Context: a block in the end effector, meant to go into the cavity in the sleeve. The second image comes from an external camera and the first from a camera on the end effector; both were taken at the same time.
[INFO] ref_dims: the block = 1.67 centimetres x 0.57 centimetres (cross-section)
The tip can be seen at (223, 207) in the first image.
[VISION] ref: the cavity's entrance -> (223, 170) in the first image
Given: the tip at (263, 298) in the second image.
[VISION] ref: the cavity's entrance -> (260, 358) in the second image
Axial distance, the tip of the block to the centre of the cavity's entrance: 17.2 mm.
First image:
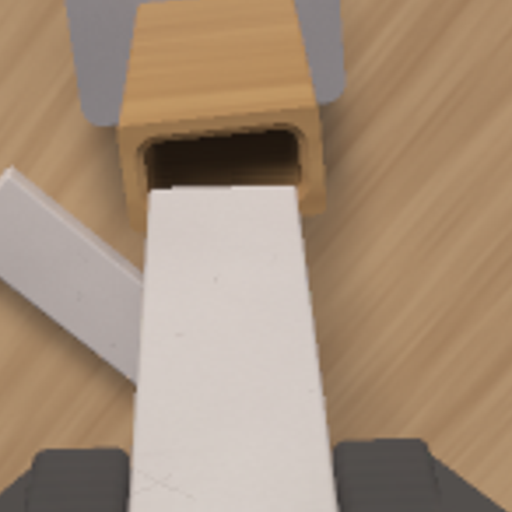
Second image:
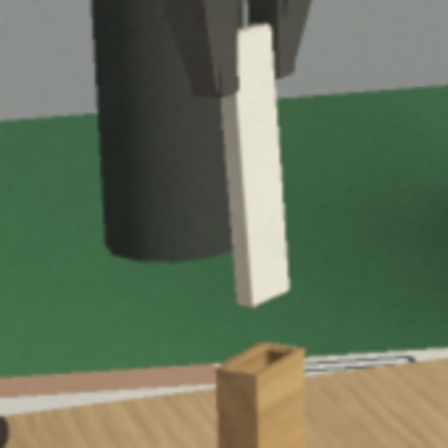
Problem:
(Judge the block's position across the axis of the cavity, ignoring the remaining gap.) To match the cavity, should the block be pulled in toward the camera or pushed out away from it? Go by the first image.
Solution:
Pushed out
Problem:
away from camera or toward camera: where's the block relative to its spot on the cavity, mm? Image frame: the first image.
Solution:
toward camera, 1.4 mm
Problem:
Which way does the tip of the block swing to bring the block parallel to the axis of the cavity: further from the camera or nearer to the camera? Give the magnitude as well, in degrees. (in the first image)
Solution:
further, 4°
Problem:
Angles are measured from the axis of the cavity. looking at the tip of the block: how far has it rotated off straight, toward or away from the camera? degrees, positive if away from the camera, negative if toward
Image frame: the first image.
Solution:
-4°
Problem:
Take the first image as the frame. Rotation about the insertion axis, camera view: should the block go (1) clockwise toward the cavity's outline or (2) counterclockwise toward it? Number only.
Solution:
2
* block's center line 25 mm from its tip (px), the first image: (226, 307)
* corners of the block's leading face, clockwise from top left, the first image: (156, 192), (289, 188), (289, 222), (157, 226)
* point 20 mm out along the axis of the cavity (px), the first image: (225, 228)
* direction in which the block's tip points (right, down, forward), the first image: [-0.02, -0.52, 0.85]
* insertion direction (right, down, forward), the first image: [-0.02, -0.46, 0.89]
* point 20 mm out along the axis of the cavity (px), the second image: (258, 288)
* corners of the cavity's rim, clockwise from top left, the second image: (228, 366), (265, 346), (291, 350), (254, 371)
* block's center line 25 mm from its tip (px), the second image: (256, 207)
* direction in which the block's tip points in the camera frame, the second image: [0.14, 0.91, 0.39]
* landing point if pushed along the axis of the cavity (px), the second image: (264, 359)
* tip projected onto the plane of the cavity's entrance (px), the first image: (221, 159)
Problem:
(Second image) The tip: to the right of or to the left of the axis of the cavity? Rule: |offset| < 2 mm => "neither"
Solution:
neither
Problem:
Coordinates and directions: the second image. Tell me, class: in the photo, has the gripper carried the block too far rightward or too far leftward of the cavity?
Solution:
It has carried it too far rightward.
